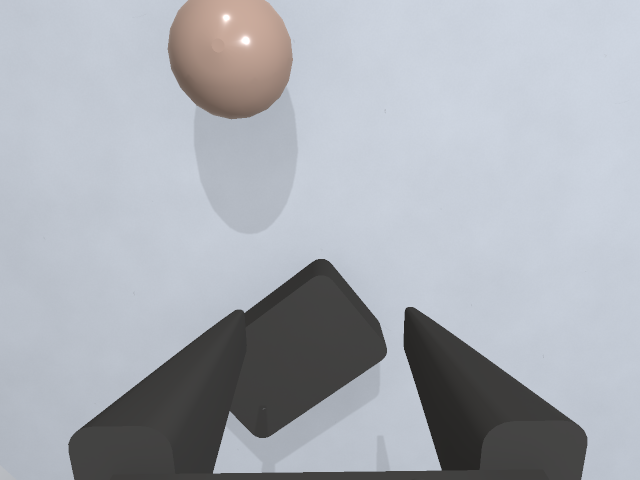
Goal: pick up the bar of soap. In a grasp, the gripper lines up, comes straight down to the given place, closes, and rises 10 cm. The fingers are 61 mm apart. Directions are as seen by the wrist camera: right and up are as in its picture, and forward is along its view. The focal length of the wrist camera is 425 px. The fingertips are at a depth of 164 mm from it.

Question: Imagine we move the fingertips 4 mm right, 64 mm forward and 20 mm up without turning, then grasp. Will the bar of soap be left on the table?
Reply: Yes.
